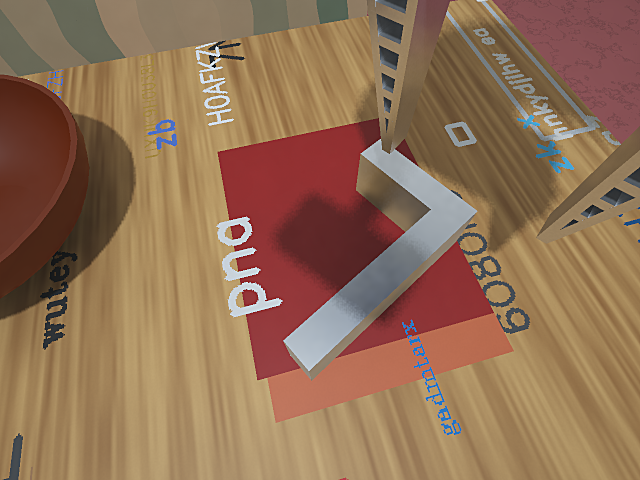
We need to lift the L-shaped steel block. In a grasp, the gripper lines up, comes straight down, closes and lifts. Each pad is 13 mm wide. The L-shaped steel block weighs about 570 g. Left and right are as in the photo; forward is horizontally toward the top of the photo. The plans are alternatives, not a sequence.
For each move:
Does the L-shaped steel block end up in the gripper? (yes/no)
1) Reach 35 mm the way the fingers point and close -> no
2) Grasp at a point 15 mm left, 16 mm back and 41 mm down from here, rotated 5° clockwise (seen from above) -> yes
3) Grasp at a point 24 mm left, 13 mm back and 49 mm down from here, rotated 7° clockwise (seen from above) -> yes
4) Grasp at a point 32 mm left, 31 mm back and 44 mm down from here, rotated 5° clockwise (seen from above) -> yes
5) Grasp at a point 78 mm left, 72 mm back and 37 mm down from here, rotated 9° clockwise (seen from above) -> no
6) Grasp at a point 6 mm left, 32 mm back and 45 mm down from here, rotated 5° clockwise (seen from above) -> yes
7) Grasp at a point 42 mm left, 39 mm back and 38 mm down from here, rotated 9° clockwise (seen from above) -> yes
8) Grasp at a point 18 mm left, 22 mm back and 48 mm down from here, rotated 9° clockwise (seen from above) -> yes
